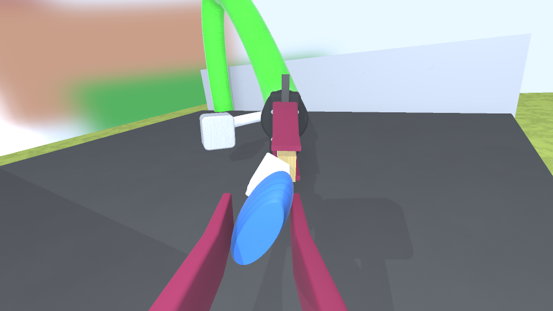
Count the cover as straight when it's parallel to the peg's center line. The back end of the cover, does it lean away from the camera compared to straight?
No
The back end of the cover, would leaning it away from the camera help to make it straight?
Yes
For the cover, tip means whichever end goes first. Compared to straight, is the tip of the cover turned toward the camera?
No
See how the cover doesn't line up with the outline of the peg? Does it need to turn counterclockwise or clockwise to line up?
counterclockwise
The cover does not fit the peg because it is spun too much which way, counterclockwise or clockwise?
clockwise
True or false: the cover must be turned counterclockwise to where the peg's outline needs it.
True
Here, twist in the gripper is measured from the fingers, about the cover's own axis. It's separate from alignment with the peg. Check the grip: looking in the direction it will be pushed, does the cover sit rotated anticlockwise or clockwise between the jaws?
It sits rotated clockwise between the jaws.
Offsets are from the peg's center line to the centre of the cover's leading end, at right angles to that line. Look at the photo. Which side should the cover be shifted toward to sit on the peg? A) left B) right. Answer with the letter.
B
